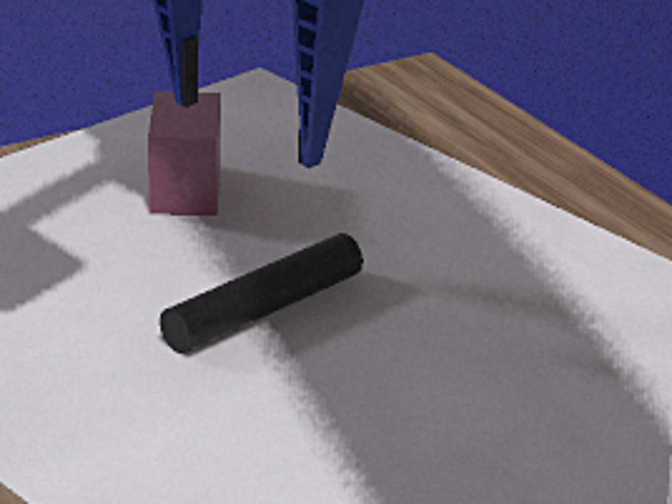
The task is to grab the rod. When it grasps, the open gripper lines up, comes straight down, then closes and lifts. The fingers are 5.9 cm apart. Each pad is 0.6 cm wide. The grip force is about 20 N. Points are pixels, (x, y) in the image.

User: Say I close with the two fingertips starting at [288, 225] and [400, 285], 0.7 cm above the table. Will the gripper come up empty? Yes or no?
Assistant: No
